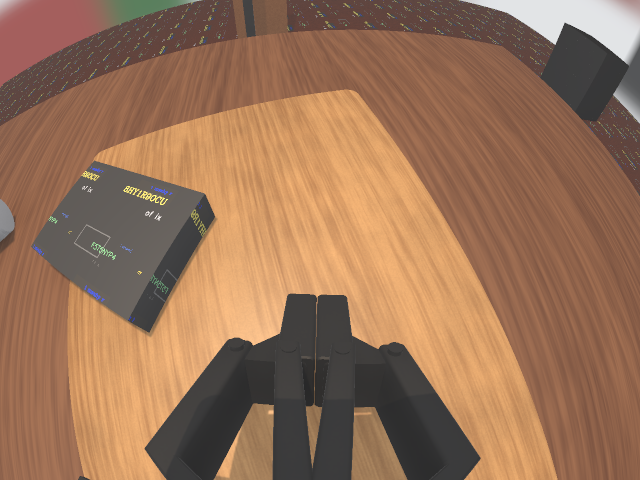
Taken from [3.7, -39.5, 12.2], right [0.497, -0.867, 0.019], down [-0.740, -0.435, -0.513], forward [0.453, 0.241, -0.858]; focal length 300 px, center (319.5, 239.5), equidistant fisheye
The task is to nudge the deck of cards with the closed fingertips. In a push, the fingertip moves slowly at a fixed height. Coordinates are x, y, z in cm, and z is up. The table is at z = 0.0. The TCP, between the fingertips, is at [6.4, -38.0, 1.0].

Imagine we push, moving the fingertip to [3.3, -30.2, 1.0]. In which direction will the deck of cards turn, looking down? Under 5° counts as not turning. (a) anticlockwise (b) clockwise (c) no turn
b

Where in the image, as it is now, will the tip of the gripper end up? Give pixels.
[134, 284]

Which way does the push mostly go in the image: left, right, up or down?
left

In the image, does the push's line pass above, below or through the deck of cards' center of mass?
Below it

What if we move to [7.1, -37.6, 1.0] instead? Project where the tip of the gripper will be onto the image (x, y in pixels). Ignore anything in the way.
[317, 300]
